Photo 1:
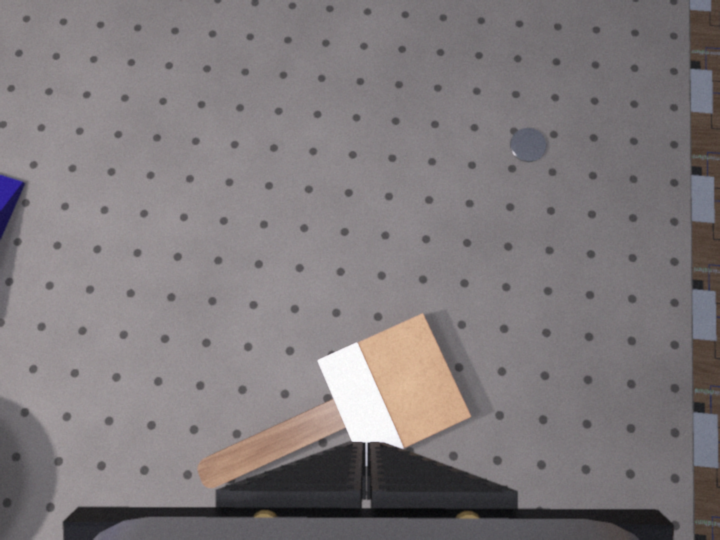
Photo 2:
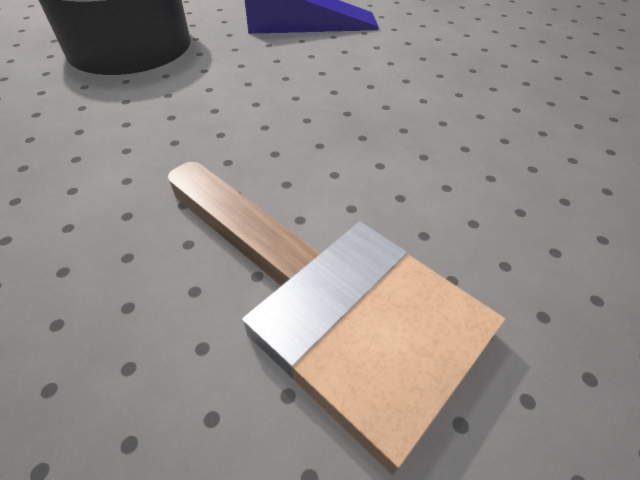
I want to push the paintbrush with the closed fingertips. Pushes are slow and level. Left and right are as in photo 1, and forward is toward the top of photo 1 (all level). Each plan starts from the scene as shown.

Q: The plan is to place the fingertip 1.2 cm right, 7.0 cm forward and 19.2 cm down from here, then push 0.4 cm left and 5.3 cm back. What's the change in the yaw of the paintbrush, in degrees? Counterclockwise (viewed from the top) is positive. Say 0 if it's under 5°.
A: -16

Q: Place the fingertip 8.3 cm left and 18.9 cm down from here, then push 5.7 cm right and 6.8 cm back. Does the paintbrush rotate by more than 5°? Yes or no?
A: Yes

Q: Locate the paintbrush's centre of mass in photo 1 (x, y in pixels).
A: [355, 405]

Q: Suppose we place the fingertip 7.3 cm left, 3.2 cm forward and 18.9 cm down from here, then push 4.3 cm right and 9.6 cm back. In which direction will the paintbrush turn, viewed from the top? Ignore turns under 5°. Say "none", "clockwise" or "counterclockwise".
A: counterclockwise

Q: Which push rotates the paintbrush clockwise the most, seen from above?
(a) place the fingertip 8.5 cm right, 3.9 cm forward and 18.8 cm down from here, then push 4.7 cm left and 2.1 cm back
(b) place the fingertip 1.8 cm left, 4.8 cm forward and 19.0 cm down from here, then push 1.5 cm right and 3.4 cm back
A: (b)

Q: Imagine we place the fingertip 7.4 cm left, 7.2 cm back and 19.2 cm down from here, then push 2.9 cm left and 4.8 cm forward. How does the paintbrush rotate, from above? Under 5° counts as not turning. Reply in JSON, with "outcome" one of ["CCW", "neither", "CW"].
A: {"outcome": "CW"}

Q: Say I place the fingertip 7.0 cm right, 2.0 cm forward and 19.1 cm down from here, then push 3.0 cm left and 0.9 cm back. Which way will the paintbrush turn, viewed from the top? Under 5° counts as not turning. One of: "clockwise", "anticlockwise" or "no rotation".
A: no rotation

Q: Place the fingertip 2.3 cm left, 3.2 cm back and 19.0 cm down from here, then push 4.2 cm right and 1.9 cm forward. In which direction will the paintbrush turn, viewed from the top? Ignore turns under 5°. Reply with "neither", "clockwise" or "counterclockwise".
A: counterclockwise

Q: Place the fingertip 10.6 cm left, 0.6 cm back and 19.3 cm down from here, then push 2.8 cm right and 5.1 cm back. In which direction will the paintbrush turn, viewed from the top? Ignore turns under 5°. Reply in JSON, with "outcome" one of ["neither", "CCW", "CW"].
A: {"outcome": "CCW"}

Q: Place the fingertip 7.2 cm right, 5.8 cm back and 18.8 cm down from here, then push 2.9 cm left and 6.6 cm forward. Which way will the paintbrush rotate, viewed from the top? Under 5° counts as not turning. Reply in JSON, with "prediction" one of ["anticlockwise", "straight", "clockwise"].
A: {"prediction": "anticlockwise"}

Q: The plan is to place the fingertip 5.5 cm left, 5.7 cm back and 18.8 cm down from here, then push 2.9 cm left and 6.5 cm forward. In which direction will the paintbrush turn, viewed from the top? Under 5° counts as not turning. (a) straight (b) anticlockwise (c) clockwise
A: c

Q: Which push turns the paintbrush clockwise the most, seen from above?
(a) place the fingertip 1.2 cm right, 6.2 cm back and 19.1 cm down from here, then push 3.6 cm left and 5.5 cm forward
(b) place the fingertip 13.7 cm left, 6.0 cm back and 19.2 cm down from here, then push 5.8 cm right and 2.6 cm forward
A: (a)
